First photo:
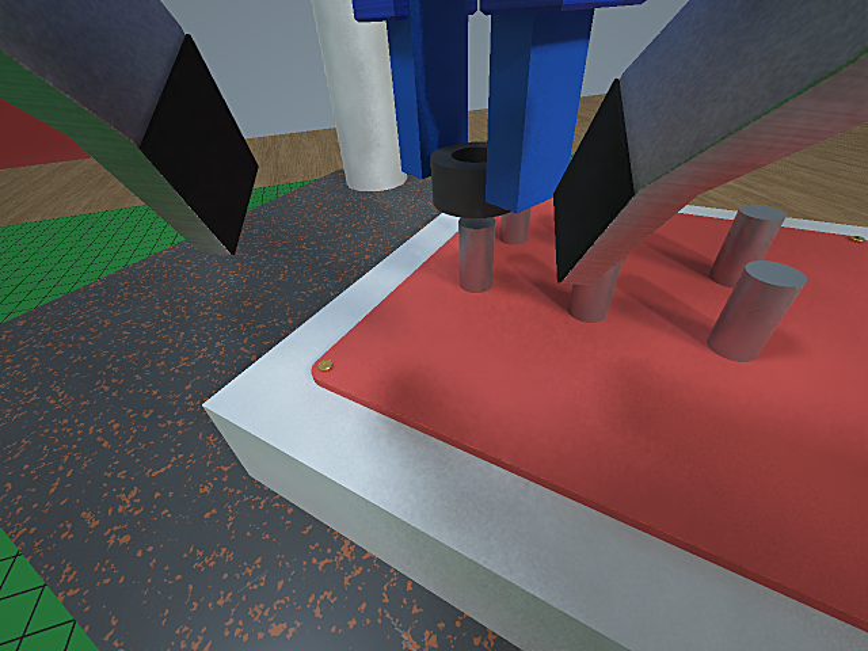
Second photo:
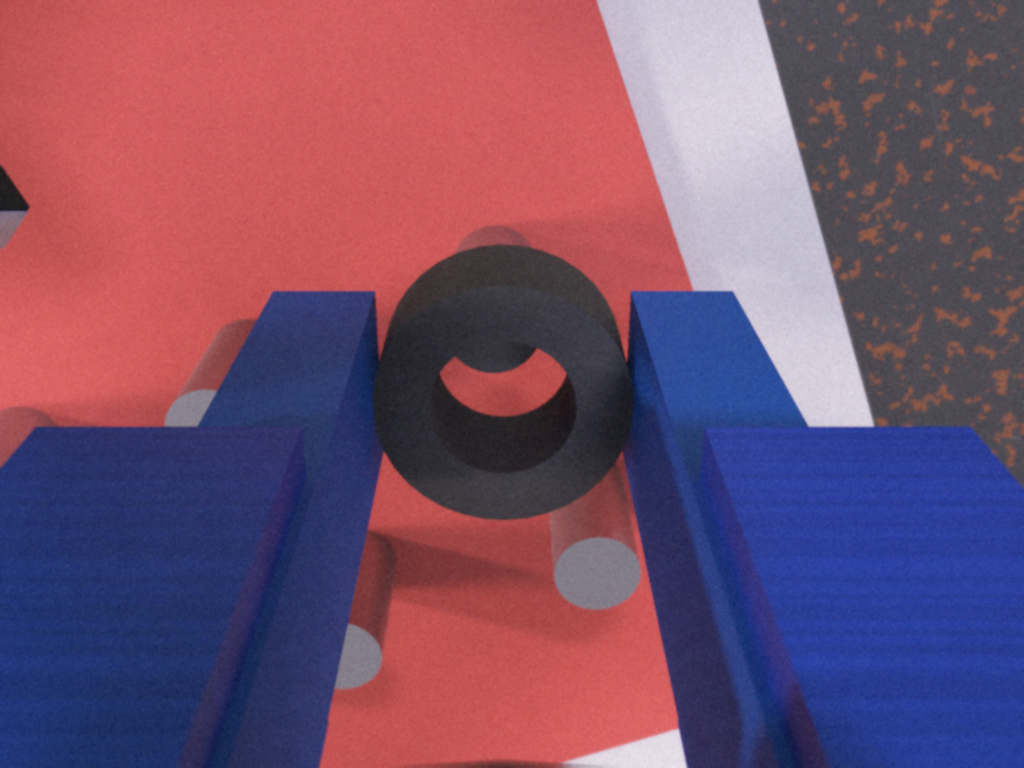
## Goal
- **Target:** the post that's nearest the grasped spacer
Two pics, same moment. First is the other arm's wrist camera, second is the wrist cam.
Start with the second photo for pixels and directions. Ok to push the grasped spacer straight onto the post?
Yes. It's lined up and straight, so guide it straight on.
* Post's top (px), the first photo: x=477, y=220
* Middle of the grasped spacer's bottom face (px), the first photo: x=476, y=200
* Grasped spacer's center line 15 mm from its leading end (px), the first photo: x=477, y=158
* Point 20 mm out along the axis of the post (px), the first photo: x=478, y=167
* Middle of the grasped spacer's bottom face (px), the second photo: x=503, y=356
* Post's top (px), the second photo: x=493, y=329
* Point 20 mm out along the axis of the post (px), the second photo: x=492, y=387
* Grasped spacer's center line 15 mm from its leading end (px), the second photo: x=503, y=403
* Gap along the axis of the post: 7 mm
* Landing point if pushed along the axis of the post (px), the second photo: x=503, y=336
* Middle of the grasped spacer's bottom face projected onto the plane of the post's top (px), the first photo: x=476, y=218
